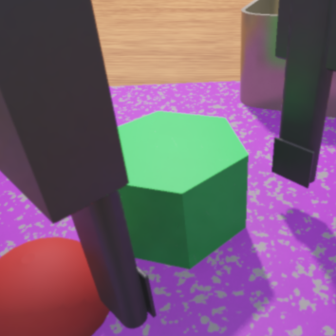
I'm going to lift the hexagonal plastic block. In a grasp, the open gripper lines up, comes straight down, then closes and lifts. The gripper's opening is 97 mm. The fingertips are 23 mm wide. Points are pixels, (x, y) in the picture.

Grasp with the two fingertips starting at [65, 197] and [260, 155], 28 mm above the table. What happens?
It's held firmly, and lifts cleanly.
